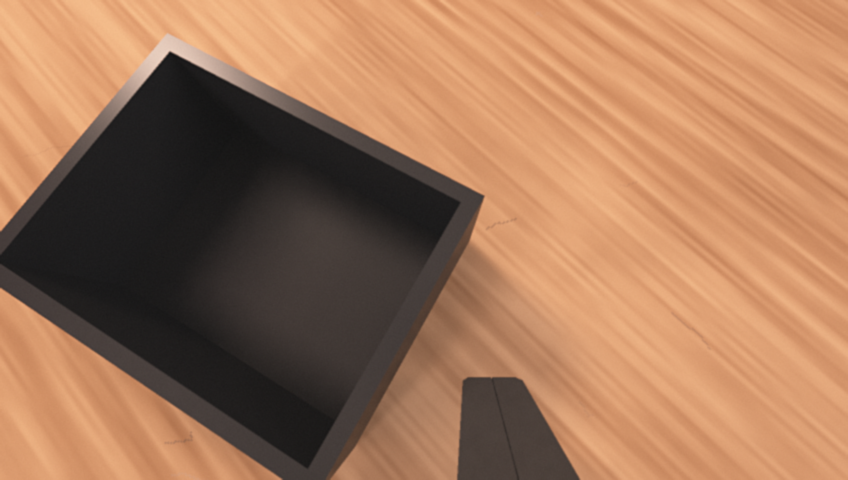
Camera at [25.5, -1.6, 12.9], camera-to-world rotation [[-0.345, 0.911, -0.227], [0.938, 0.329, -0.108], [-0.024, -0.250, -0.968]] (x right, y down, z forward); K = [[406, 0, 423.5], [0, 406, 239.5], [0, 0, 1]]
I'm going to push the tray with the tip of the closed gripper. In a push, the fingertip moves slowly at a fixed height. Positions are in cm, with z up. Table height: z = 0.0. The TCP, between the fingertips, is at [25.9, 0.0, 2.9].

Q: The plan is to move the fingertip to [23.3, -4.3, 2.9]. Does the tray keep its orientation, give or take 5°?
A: No

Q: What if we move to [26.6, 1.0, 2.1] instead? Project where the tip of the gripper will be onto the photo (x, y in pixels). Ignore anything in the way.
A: [517, 425]

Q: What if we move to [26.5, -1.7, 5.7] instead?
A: [408, 403]
